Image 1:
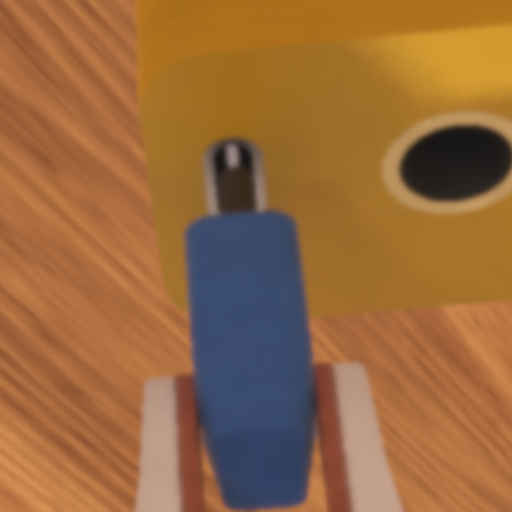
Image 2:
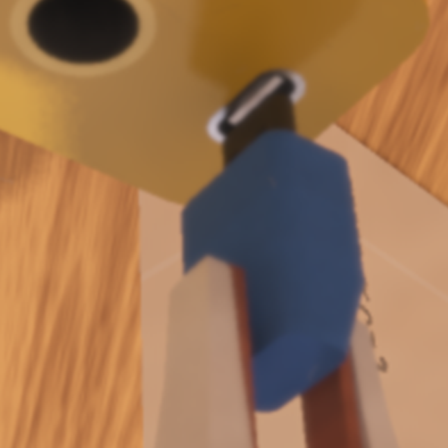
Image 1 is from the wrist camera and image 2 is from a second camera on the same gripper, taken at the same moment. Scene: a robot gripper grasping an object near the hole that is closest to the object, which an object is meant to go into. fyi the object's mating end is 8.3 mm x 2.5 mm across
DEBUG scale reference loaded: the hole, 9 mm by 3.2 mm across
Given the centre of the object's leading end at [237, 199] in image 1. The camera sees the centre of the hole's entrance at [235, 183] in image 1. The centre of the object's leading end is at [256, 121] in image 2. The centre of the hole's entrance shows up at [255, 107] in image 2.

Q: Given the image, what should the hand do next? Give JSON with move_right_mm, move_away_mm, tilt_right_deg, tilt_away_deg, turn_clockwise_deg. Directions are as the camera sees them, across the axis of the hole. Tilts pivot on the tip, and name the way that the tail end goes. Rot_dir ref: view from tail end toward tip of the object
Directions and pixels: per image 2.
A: {"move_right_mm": 0.0, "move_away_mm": 0.1, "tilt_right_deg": 0, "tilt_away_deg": 0, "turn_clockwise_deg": 0}
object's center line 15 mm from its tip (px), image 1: [251, 354]
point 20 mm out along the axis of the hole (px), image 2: [273, 302]
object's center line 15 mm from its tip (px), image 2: [269, 265]
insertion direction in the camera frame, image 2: [-0.02, -0.70, 0.71]
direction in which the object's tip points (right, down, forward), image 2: [-0.02, -0.70, 0.71]
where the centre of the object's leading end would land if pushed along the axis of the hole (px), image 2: [255, 106]
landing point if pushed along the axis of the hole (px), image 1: [236, 183]
